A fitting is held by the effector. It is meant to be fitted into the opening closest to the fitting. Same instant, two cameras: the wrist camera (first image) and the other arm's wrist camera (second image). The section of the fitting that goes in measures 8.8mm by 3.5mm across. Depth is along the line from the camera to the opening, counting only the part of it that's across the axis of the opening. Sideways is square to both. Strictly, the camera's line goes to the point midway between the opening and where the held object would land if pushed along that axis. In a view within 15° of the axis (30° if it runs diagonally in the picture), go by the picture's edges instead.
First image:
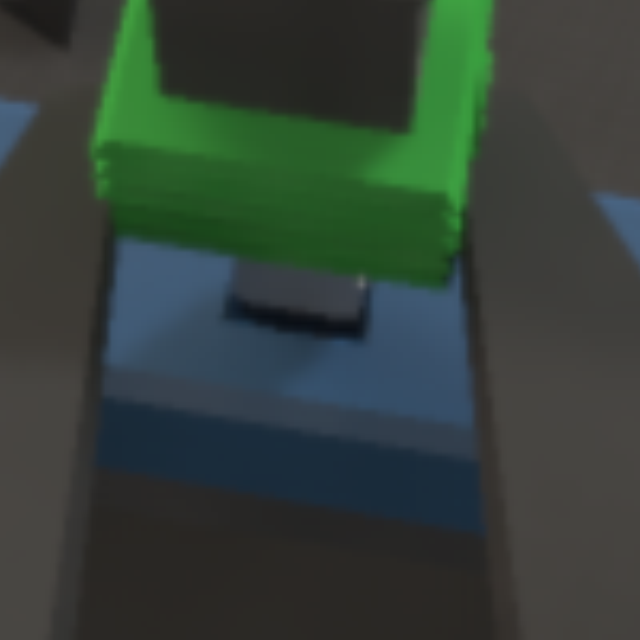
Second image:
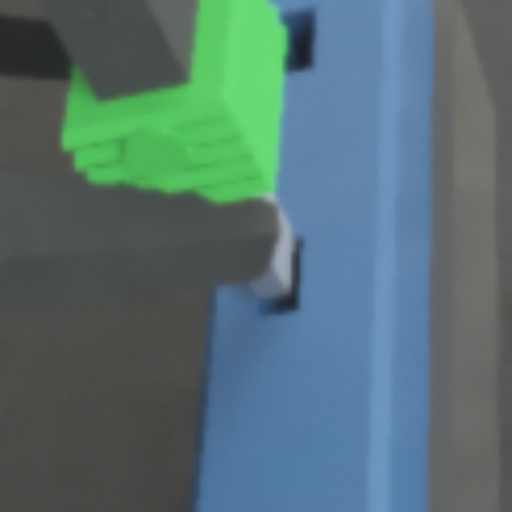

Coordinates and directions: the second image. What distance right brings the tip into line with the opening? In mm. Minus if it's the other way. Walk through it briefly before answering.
Tip at (279, 271), opening at (278, 276)
Gap along the axis ≈ 0.8 mm
Pushed straight in, it lands at (281, 275)
Its miss has a component of 2.6 px right
Scale that way ≈ 9.07 px/mm
Offset = 2.6 / 9.07 = 0.3 mm
Answer: -0.3

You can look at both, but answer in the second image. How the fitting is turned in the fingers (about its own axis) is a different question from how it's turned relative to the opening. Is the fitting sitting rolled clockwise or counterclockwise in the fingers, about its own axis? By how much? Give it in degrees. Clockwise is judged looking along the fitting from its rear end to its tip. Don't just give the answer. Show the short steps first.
Across its tip, its midline runs from (267, 273) to (291, 269)
Square in the fingers, that would run from (267, 275) to (291, 267)
So it's rolled about 10° clockwise
Answer: clockwise, 10 degrees
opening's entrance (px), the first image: (300, 300)
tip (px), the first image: (300, 291)
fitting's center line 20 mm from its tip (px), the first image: (299, 169)
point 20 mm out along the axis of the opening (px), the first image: (298, 175)
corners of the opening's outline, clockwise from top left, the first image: (238, 260), (372, 282), (363, 340), (226, 318)
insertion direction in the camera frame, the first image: [0.02, 0.58, 0.82]
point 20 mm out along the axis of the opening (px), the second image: (216, 156)
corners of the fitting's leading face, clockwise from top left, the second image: (269, 248), (292, 243), (289, 295), (265, 299)
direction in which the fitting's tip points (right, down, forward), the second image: [0.32, 0.50, 0.80]
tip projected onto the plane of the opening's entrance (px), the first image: (300, 296)
